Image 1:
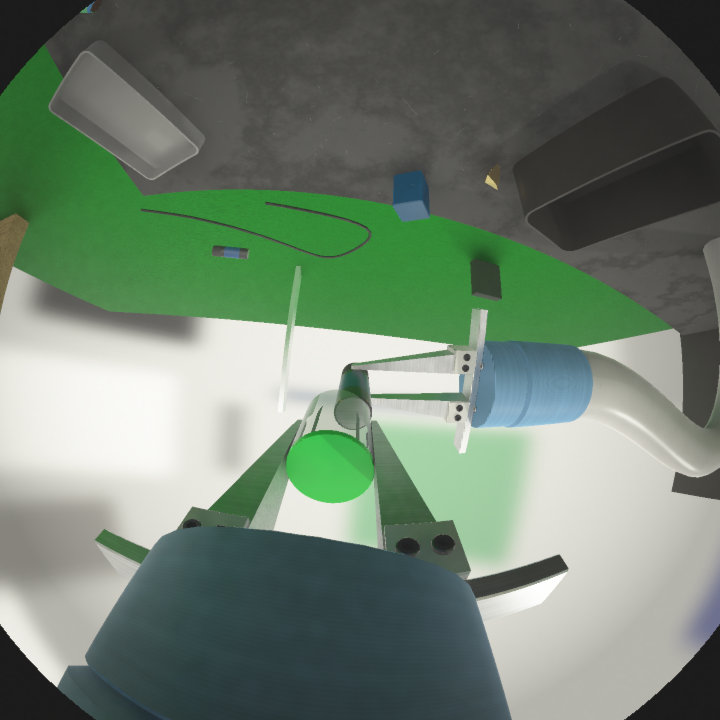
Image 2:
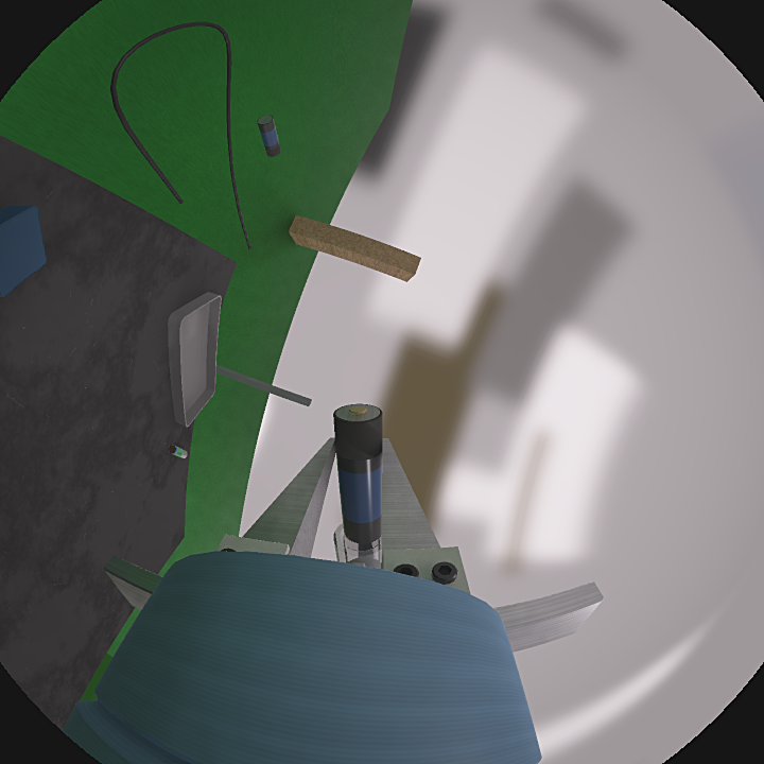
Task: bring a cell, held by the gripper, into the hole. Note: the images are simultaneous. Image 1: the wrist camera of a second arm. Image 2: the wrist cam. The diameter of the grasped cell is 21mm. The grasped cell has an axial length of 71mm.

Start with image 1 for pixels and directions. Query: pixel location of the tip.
[352, 413]

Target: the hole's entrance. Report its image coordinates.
[337, 419]

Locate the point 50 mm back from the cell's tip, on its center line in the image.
[354, 383]

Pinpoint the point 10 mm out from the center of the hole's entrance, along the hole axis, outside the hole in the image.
[339, 411]

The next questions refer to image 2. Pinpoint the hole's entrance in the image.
[361, 535]

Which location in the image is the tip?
[363, 530]

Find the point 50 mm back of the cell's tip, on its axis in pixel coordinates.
[359, 452]

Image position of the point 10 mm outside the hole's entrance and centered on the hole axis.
[360, 523]

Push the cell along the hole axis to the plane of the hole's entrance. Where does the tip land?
[364, 544]

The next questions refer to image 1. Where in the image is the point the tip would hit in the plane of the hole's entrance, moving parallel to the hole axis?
[352, 423]

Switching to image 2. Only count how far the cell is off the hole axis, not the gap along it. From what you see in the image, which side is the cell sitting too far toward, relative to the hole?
The right

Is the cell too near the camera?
Yes

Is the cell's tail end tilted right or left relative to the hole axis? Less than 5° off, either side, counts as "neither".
neither

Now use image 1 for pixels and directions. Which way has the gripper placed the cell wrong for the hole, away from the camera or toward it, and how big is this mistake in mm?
Away from the camera, 1 mm.

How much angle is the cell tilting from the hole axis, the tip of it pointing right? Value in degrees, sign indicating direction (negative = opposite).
0
